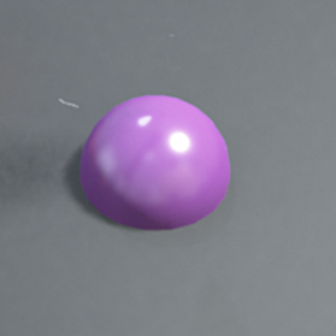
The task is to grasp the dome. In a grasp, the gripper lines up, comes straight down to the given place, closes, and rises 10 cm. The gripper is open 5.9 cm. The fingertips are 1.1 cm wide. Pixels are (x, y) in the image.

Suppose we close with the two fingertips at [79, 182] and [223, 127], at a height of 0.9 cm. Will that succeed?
Yes.
